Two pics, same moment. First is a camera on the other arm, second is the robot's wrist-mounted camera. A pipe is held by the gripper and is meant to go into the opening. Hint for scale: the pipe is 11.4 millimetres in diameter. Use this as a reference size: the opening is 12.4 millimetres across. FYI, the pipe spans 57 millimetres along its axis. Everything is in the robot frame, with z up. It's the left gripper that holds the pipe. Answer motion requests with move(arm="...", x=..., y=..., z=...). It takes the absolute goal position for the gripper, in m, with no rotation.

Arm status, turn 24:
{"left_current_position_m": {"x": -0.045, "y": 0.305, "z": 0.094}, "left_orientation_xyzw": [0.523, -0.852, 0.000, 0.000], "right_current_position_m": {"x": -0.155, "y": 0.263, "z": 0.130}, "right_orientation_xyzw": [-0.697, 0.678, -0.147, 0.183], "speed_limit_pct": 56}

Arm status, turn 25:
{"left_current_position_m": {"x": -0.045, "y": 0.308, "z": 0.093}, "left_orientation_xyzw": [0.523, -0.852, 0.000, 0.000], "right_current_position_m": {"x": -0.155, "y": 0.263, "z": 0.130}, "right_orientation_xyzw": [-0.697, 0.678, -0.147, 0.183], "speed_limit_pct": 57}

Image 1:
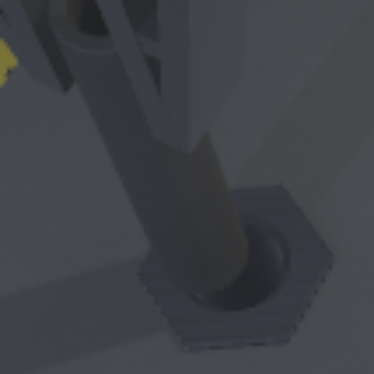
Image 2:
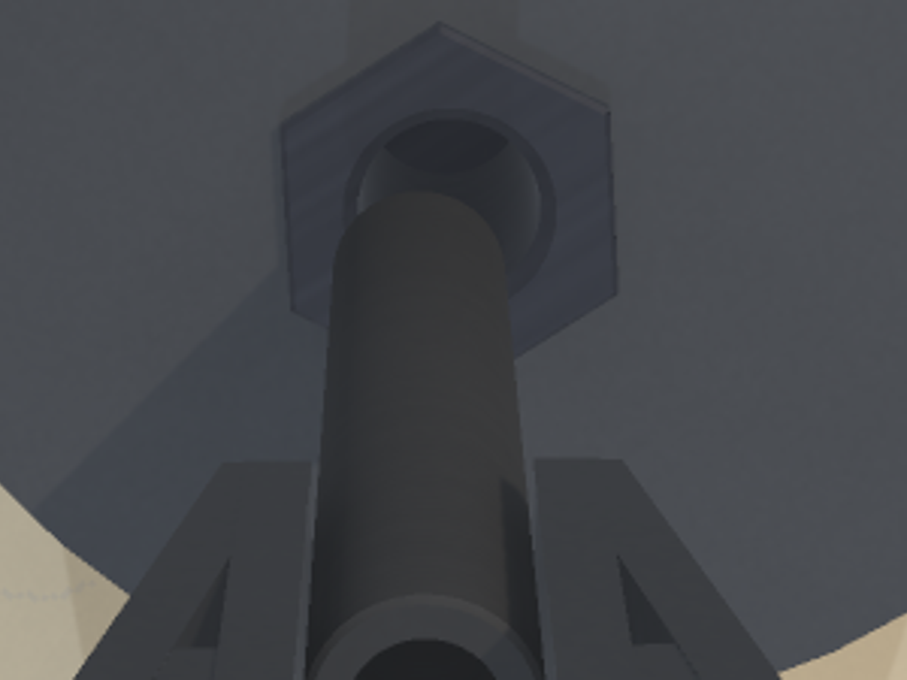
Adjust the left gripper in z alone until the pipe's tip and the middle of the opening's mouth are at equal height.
move(arm="left", x=-0.045, y=0.308, z=0.088)

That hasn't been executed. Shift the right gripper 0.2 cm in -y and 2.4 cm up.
move(arm="right", x=-0.155, y=0.261, z=0.154)

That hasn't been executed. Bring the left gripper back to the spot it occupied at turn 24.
move(arm="left", x=-0.045, y=0.305, z=0.094)
